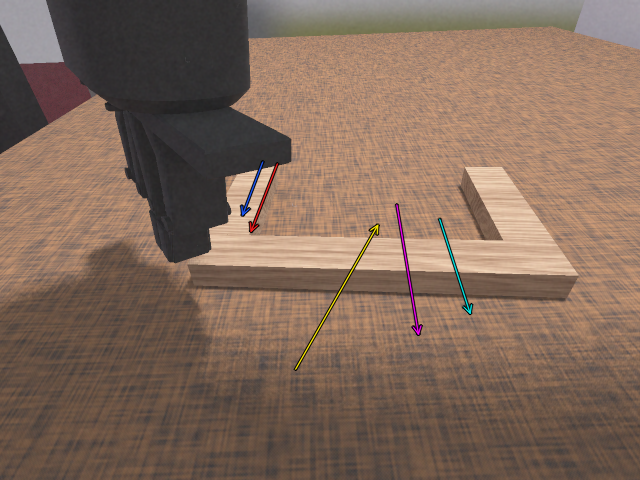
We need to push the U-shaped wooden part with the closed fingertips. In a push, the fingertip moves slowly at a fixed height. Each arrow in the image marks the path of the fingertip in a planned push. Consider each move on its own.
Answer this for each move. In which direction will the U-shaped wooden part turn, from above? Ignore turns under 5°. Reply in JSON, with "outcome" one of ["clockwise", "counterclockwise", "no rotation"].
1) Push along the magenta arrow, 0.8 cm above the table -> {"outcome": "clockwise"}
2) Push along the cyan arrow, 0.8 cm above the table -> {"outcome": "clockwise"}
